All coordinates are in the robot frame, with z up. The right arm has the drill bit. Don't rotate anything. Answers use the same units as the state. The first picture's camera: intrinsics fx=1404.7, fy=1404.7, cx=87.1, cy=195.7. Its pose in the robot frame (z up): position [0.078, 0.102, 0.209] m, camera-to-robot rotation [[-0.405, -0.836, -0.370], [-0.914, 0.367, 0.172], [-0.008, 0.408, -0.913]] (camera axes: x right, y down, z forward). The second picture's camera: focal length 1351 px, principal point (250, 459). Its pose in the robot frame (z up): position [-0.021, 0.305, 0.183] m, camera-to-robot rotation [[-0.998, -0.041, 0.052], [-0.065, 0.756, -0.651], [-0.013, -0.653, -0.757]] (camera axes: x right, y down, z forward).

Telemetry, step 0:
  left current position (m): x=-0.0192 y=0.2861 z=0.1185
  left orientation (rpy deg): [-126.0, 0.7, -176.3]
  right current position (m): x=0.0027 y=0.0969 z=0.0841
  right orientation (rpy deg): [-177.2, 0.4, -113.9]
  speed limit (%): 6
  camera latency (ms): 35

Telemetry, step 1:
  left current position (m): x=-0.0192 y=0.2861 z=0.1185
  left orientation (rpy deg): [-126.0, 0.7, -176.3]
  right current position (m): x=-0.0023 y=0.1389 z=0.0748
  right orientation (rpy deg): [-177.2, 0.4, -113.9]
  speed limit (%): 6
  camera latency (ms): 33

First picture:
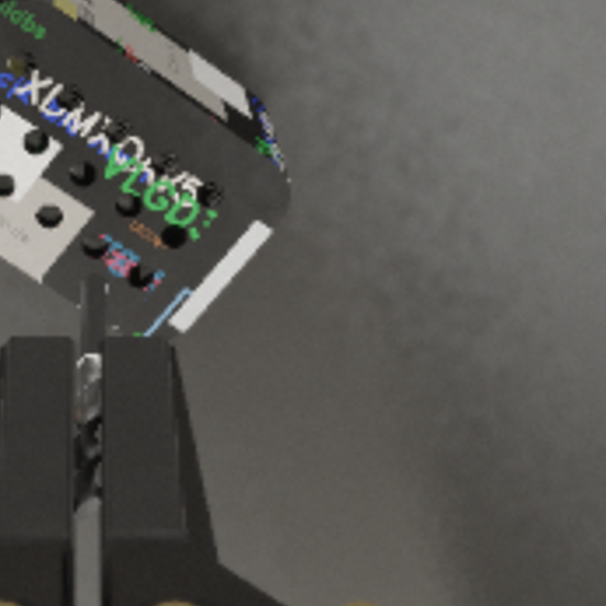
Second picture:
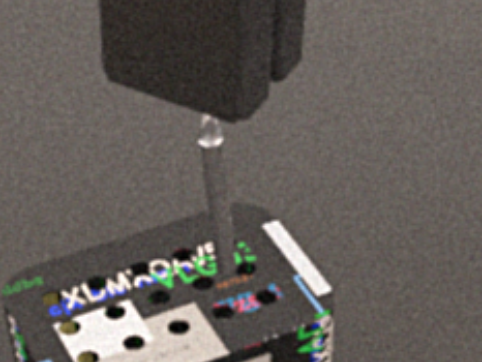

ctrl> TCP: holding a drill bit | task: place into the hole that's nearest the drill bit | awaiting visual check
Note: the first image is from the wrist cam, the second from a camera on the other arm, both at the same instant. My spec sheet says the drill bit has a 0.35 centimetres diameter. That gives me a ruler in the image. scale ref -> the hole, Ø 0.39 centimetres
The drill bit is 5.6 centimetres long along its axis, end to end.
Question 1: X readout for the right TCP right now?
-0.0023 m

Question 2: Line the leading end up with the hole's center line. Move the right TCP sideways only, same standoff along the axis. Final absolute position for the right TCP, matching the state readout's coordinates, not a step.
x=-0.0014 y=0.1385 z=0.0748
